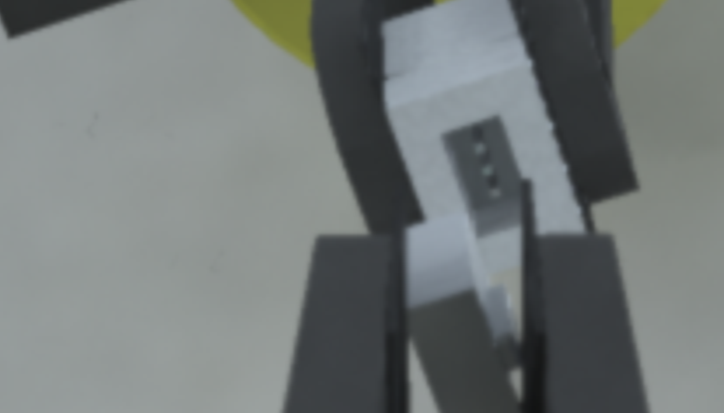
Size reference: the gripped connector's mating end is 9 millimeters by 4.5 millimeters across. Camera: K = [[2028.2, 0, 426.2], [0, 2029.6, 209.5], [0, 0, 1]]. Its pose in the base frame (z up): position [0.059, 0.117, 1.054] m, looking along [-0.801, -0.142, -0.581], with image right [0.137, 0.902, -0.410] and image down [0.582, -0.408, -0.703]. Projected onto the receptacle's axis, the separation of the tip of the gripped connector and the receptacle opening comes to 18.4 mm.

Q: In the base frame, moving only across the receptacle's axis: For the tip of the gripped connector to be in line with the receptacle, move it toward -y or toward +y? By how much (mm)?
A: +y, 3.1 mm
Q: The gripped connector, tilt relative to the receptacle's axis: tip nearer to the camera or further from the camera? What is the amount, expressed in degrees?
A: 0°
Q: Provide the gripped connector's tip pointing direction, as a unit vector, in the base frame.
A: [-0.97, 0.00, -0.25]
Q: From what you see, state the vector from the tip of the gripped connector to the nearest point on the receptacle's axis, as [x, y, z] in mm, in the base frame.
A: [0.4, 3.1, -1.5]
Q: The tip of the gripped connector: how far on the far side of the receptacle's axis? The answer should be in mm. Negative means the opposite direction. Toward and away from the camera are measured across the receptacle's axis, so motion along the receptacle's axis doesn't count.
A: -0.5
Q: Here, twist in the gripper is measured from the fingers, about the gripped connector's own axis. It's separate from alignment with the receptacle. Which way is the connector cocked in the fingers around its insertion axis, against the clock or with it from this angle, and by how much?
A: Against the clock, 18°
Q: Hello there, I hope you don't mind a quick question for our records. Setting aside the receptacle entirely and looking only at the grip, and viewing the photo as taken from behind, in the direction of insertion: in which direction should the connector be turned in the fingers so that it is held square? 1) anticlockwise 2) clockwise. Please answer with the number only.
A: 2
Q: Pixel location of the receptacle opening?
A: (488, 177)
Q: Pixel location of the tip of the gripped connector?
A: (453, 273)
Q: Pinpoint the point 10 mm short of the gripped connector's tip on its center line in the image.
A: (460, 336)
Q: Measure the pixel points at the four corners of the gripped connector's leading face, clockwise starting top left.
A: (402, 228), (463, 208), (503, 318), (443, 337)
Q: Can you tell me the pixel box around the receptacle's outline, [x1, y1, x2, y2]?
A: [439, 114, 536, 239]
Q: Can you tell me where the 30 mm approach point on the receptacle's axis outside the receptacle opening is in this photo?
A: (514, 347)
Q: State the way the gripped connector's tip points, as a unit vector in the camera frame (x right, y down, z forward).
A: [-0.03, -0.38, 0.92]
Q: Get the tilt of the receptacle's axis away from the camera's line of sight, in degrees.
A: 22°
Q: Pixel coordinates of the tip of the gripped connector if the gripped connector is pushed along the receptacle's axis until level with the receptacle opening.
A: (444, 177)
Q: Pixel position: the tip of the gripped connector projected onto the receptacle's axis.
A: (503, 274)
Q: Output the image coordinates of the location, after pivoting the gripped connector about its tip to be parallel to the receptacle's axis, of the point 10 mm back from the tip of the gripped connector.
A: (459, 336)
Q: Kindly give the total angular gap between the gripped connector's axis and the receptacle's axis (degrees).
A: 0°
